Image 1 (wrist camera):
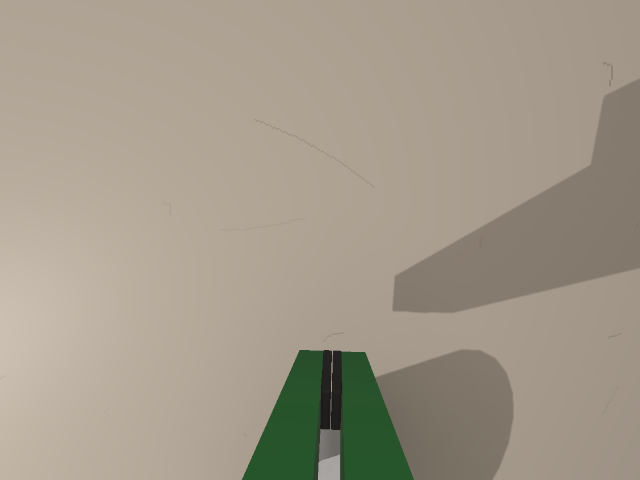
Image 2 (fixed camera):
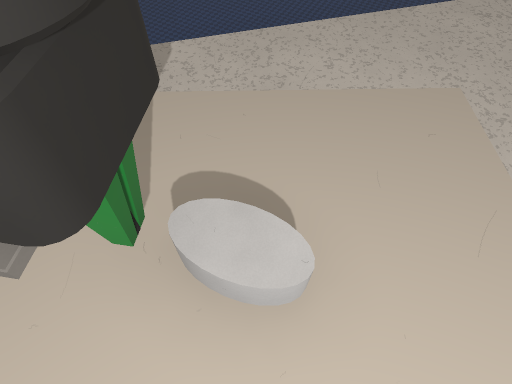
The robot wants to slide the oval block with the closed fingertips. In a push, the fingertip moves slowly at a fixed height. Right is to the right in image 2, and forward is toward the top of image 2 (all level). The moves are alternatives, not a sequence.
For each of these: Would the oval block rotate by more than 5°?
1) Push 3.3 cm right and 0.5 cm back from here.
No.
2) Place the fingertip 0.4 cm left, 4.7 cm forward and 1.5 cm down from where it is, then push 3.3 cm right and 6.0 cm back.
Yes.
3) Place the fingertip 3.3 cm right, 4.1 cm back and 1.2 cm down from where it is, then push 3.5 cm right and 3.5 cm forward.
Yes.
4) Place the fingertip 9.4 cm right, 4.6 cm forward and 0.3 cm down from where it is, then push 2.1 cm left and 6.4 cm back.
Yes.
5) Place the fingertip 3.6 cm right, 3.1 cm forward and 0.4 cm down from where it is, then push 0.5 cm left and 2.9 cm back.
Yes.
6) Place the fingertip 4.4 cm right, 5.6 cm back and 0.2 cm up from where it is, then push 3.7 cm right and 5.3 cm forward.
Yes.
